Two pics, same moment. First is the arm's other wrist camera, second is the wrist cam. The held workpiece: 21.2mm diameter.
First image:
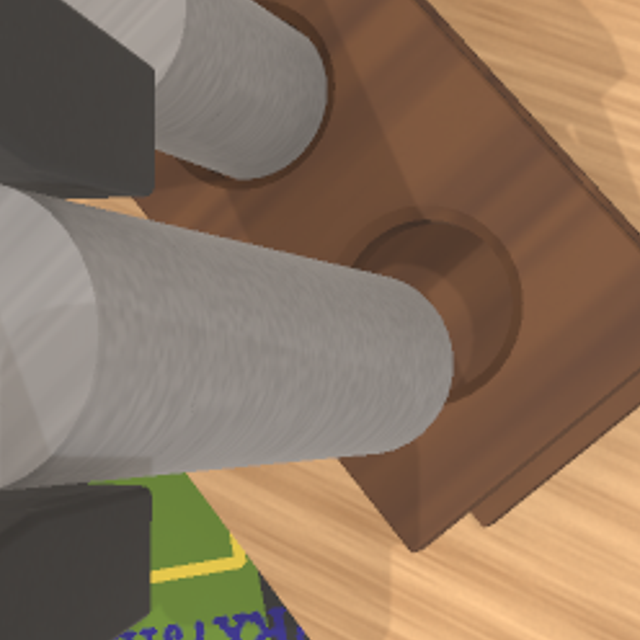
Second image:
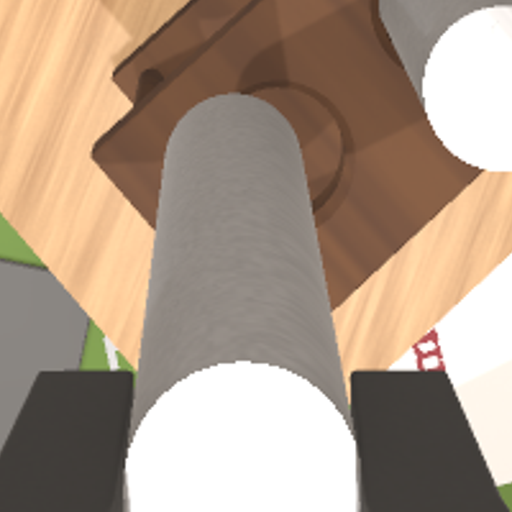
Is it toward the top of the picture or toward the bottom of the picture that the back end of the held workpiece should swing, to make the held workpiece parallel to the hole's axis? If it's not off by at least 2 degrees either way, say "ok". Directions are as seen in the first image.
ok
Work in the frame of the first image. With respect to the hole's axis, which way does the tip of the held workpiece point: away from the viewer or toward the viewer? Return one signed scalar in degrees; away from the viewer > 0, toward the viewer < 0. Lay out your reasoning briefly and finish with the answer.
If it were straight, the held workpiece would be seen about 17° from end-on
It's seen about 19° from end-on
Its back end leans 19 - 17 = 2° away from the viewer, so its tip points toward the viewer
Answer: -2
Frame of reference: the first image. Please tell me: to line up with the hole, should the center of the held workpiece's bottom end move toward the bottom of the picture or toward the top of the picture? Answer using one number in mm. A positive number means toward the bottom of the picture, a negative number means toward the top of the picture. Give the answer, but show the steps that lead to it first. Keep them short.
Tip at (365, 364), hole at (421, 306)
Gap along the axis ≈ 11.5 mm
Pushed straight in, it lands at (392, 366)
Its miss has a component of 63.5 px toward the bottom of the picture
Scale that way ≈ 8.04 px/mm
Offset = 63.5 / 8.04 = 7.9 mm
Answer: -7.9
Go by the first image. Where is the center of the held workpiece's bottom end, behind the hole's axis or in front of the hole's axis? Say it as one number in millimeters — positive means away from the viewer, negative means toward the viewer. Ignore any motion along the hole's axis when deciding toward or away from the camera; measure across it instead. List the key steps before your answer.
The first image: tip at (365, 364), hole at (421, 306)
The second image: tip at (233, 164), hole at (278, 159)
Let g be the gap along the axis, d the offset away from the first image's camera, and s the offset downward in the first image
s ≈ 7.9 mm
In the first image it looks 4.8 mm out along the axis: 0.27 g + 0.96 d - 0.08 s = 4.8
In the second image it looks -0.1 mm out along the axis: 0.35 g - 0.91 d - 0.23 s = -0.1
Solving: g = 11.3 mm, d = 2.5 mm
Answer: 2.5
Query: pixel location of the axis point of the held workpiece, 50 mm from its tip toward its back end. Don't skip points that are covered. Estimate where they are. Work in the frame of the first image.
(175, 351)
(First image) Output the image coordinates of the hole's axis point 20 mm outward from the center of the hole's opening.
(374, 295)
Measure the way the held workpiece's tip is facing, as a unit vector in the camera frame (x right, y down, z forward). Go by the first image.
[0.44, 0.03, 0.90]
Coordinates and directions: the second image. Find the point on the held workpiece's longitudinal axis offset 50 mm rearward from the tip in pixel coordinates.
(237, 316)
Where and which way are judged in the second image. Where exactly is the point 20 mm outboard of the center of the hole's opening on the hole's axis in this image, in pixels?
(284, 211)
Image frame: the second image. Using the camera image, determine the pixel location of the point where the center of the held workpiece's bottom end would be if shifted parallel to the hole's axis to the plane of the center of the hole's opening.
(232, 137)
